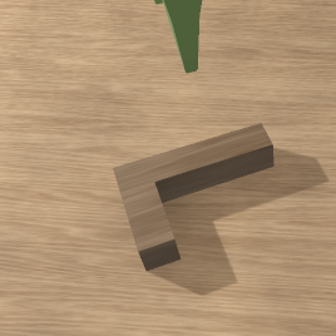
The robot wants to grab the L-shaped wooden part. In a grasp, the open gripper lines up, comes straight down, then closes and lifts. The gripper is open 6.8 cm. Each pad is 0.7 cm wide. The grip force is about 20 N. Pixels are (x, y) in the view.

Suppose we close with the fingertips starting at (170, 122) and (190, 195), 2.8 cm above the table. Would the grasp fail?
Yes.
